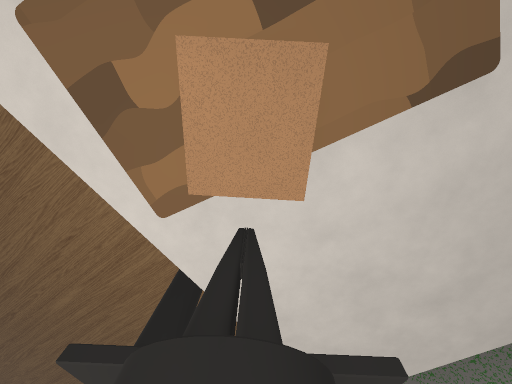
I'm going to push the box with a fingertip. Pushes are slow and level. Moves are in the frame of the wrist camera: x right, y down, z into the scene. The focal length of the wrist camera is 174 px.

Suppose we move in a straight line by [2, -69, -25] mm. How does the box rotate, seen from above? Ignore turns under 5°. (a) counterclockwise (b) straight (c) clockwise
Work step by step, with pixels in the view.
The push goes from [246, 234] to [247, 139].
In the view, it goes mostly up.
The center of mass is at [251, 129].
The push's line passes through the center of mass.
Pushing up, through the center of mass, slides it with almost no turn.
Answer: b
